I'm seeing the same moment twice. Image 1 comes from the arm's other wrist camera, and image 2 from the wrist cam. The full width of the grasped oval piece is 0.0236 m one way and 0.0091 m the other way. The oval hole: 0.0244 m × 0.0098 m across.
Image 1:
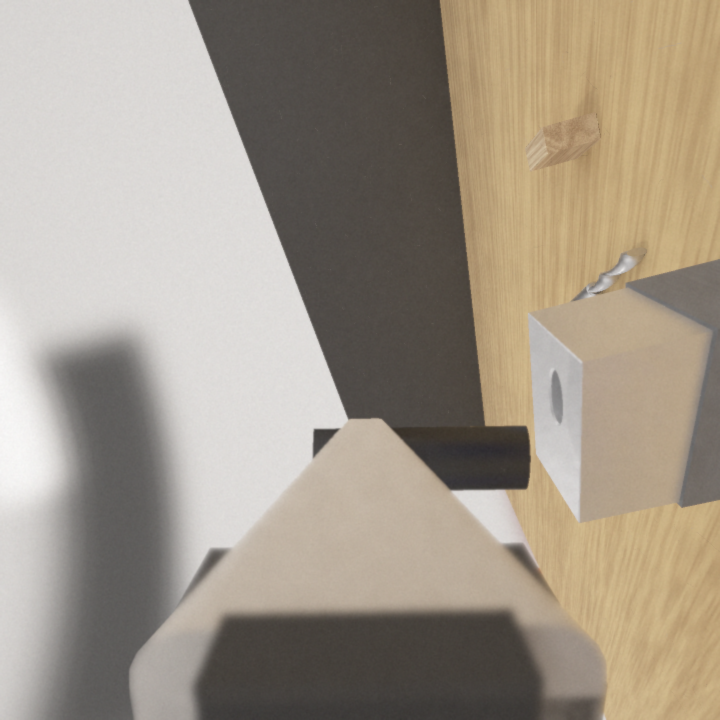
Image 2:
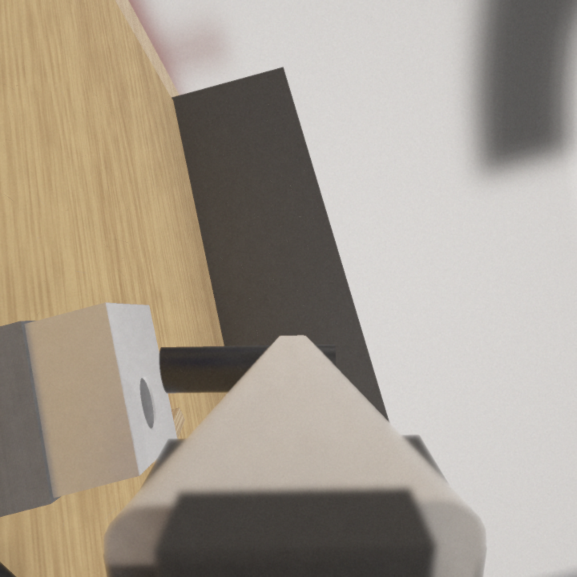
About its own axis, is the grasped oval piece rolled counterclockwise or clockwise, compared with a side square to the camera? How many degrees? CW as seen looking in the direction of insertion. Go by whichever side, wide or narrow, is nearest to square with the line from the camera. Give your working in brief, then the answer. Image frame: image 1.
Across its leading end, its midline runs from [524, 488] to [525, 426]
Square to the camera, that would run from [529, 491] to [521, 425]
So it's rolled about 19° clockwise
So: clockwise, 19°
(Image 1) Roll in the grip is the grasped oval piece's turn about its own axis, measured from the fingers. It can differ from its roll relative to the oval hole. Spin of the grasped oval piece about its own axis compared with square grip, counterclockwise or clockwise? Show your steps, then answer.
Across its leading end, its midline runs from [524, 488] to [525, 426]
Square in the fingers, that would run from [523, 486] to [527, 427]
So it's rolled about 8° counterclockwise
So: counterclockwise
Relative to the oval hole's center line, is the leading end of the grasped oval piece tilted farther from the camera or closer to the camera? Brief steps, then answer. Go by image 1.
If it were straight, the grasped oval piece would be seen about 77° from end-on
It's seen about 68° from end-on
Its tail end leans 77 - 68 = 9° closer to the camera, so its leading end points farther from the camera
So: farther
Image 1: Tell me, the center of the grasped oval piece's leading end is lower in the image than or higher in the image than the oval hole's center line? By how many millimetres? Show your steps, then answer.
Leading end at [525, 457], oval hole at [555, 397]
Gap along the axis ≈ 16.9 mm
Pushed straight in, it lands at [572, 447]
Its miss has a component of 52.1 px down in the image
Scale that way ≈ 2.87 px/mm
Offset = 52.1 / 2.87 = 18.2 mm
So: lower, 18.2 mm
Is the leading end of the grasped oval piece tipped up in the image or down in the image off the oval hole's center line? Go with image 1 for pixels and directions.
down
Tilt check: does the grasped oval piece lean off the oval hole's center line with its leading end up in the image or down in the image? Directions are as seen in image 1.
down
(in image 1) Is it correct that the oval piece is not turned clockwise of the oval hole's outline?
Yes
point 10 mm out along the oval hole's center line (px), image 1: [528, 404]
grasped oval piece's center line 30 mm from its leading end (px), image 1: [442, 458]
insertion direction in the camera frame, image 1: [0.97, -0.24, -0.07]
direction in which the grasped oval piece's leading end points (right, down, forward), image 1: [1.00, -0.01, 0.01]
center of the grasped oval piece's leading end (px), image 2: [164, 370]
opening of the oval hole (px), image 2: [148, 402]
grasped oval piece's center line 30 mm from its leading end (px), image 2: [231, 369]
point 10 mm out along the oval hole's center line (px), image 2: [168, 397]
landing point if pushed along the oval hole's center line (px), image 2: [128, 380]
